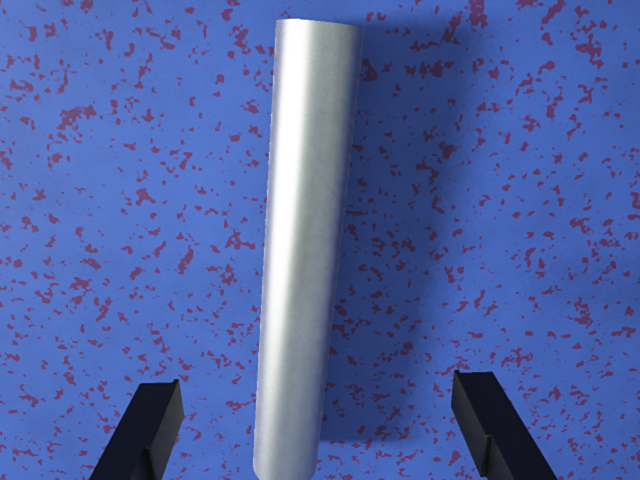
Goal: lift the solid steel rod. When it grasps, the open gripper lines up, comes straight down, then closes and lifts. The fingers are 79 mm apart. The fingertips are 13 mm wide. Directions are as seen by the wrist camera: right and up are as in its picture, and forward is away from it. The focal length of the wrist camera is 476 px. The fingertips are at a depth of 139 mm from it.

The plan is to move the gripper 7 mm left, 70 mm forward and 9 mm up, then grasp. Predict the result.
It swings in the fingers, since they grip too far from its center of mass.

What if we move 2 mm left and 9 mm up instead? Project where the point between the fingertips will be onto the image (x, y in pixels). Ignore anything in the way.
[311, 360]

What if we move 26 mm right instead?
[407, 392]
